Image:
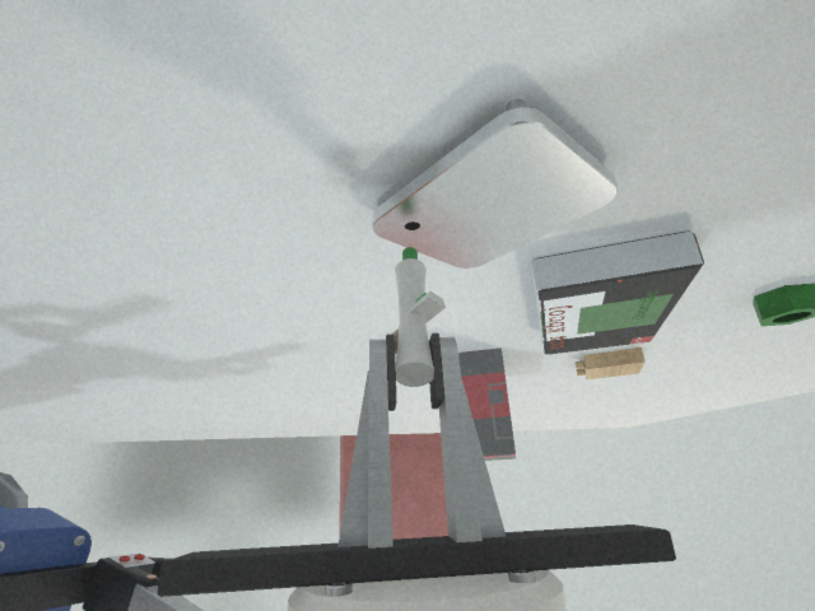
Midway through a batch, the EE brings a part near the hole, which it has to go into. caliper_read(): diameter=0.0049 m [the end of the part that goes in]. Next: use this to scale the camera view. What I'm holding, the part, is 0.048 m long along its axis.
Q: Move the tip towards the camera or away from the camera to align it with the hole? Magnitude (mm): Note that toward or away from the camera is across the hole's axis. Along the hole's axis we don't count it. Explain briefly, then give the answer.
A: Tip at x=409, y=252, hole at x=412, y=226
Gap along the axis ≈ 7.4 mm
Pushed straight in, it lands at x=408, y=232
Its miss has a component of 6.6 px away from the camera
Scale that way ≈ 1.66 px/mm
Offset = 6.6 / 1.66 = 4.0 mm
=> towards, 4.0 mm
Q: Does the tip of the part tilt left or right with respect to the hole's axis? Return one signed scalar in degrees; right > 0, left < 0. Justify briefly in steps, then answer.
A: Tip at x=409, y=252
30 mm back along its center line: x=412, y=320
If it were straight, that would be at x=415, y=342
The difference has a component of 1.3 px left
At about 3.53 px/mm, that's 1.3 / 3.53 = 0.4 mm
Its tail end leans asin(0.4 / 30) = 1° that way, so its tip points right
=> +1
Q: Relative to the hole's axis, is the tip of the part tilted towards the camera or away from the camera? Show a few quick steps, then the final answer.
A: If it were straight, the part would be seen about 61° from end-on
It's seen about 37° from end-on
Its tail end leans 61 - 37 = 24° towards the camera, so its tip points away from the camera
=> away
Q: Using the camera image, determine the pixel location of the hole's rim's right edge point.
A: x=420, y=225
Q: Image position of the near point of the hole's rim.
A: x=412, y=221
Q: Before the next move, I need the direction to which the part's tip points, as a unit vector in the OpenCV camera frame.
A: [-0.02, -0.69, 0.72]
